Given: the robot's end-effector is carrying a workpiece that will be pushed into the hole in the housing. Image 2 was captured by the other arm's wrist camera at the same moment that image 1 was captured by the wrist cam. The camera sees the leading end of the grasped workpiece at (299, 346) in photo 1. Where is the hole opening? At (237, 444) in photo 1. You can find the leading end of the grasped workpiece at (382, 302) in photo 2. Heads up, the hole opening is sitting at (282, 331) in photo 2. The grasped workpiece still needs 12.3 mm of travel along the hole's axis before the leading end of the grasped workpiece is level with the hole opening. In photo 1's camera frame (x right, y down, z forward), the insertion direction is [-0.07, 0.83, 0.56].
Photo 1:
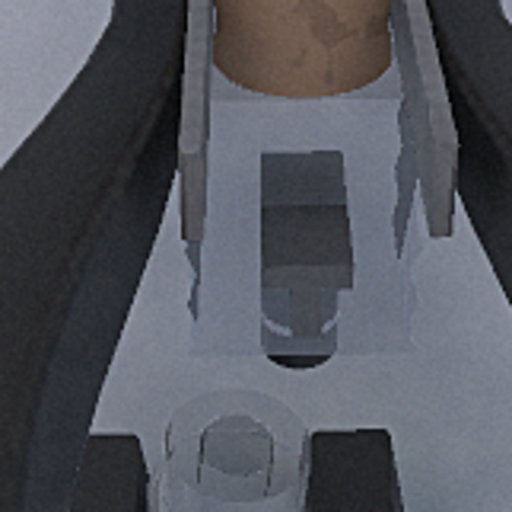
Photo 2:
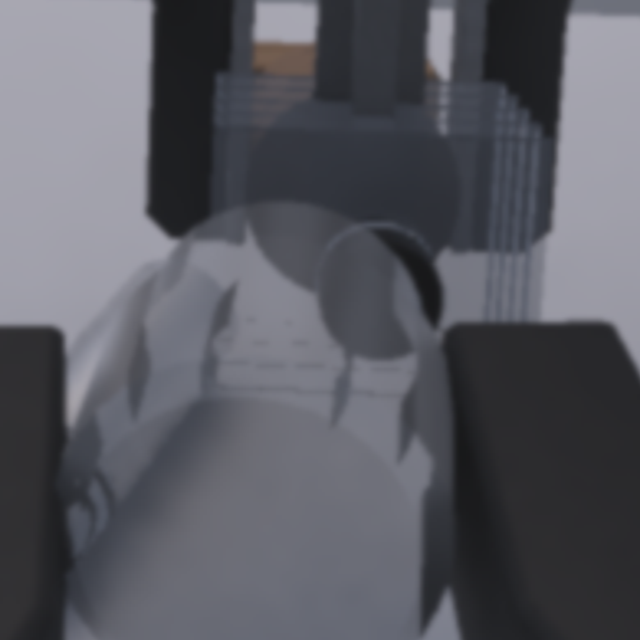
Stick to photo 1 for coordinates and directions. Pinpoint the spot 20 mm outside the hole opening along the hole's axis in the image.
(252, 316)
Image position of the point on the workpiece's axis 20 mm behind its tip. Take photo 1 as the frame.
(300, 178)
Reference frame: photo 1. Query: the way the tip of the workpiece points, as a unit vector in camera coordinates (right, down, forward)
[0.01, 0.91, 0.41]
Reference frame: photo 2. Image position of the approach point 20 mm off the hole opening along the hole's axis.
(304, 201)
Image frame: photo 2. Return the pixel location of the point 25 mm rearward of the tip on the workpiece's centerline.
(358, 217)
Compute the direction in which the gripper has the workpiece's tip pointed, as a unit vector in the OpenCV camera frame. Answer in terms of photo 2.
[-0.06, 0.21, -0.98]
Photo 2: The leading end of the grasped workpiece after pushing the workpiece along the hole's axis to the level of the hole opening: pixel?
(376, 391)
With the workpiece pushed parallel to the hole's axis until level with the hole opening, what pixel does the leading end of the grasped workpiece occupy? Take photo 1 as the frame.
(287, 422)
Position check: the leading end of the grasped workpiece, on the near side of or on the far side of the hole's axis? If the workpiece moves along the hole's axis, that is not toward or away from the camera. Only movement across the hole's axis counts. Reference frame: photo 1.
far side
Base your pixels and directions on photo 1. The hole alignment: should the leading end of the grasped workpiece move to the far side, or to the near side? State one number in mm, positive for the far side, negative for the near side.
-3.7
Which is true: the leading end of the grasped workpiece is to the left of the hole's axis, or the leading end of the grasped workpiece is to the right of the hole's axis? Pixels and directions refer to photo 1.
right
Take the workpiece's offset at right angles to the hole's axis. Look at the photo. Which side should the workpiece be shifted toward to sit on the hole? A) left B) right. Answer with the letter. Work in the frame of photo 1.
A
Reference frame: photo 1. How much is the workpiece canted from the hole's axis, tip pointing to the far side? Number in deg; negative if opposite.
-9
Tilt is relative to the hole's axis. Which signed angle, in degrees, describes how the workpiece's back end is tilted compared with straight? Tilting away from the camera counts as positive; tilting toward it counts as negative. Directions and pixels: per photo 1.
+9°
